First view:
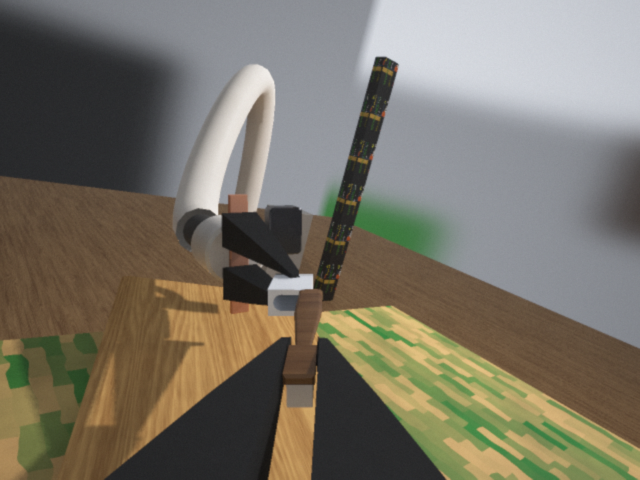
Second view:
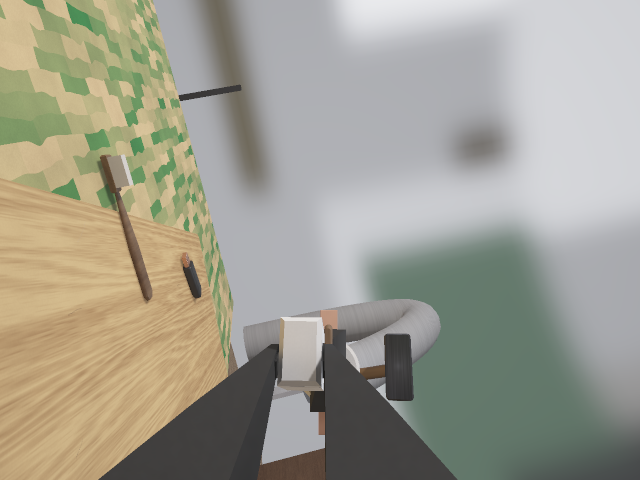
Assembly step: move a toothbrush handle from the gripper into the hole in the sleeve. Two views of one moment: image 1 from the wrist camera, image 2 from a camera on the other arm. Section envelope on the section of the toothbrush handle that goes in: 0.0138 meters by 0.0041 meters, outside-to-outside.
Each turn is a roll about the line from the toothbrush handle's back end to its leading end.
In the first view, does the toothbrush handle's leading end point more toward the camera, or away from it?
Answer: Away

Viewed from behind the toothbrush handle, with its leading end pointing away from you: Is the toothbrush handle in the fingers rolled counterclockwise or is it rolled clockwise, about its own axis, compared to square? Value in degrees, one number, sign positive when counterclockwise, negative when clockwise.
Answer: +1
